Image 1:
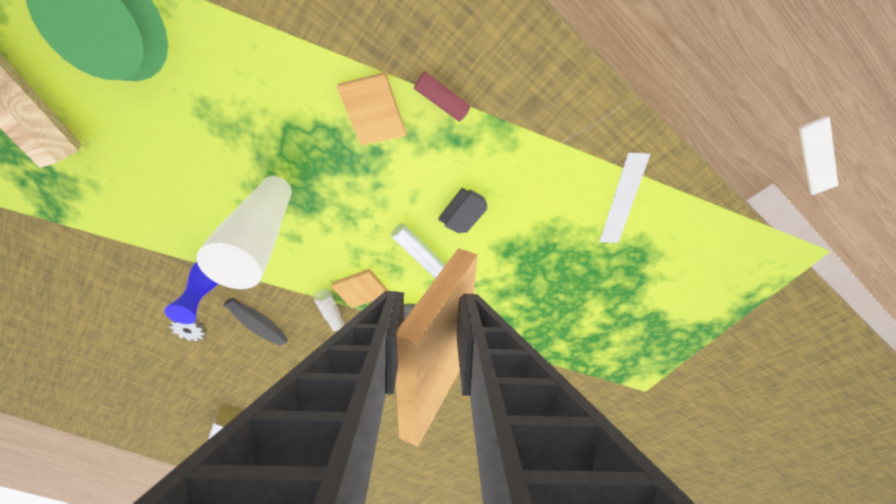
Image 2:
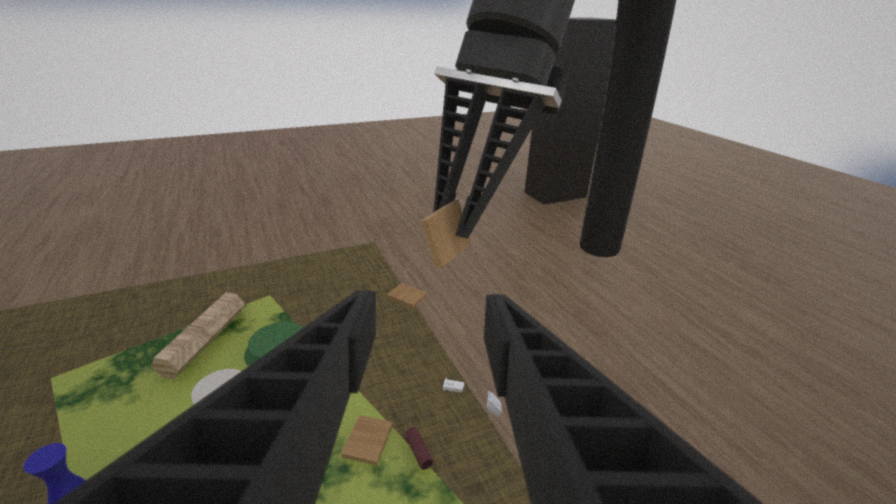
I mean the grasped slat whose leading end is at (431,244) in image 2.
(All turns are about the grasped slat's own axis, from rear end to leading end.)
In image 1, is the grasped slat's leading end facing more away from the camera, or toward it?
Away

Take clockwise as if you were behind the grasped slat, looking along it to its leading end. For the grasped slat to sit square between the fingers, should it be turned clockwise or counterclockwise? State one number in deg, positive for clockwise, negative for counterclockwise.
-26
